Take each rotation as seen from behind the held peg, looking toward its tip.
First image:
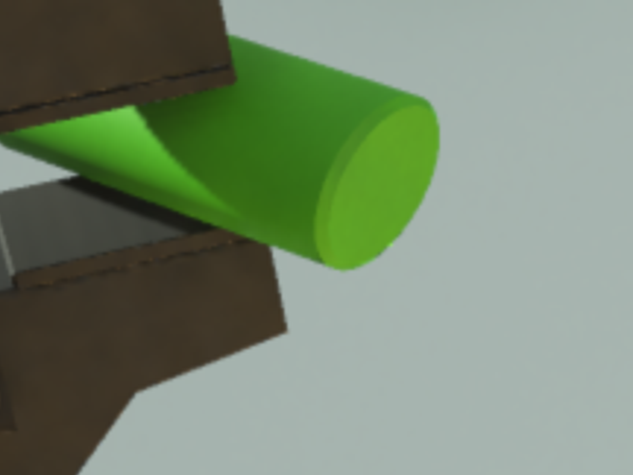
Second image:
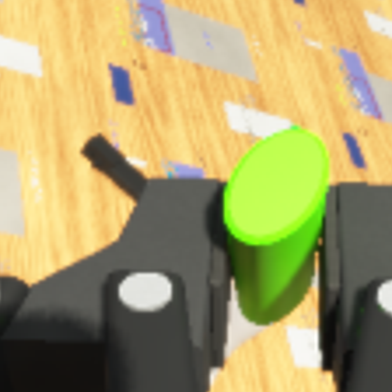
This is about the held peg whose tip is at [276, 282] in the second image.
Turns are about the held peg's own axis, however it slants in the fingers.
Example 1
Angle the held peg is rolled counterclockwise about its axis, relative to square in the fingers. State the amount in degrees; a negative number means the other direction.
-31
